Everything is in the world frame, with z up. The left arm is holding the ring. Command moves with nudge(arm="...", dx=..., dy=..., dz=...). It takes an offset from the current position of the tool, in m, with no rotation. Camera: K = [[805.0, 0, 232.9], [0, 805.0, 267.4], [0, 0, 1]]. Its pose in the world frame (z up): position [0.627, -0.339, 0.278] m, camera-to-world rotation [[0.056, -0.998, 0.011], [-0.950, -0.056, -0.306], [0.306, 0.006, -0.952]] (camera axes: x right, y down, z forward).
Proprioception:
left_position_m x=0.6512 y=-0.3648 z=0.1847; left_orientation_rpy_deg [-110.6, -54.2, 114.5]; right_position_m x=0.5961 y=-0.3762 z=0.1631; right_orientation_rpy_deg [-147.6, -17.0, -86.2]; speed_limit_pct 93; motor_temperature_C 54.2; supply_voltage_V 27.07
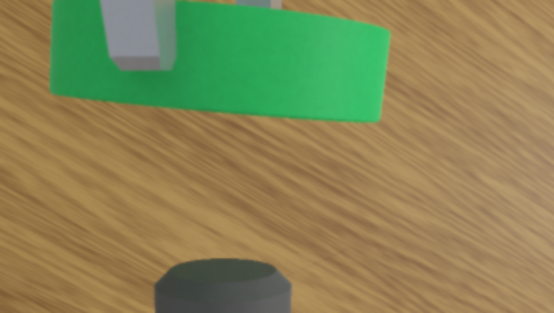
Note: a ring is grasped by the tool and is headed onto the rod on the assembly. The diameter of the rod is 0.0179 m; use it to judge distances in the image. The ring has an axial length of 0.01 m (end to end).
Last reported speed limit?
93%
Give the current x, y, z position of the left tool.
x=0.6512 y=-0.3648 z=0.1847
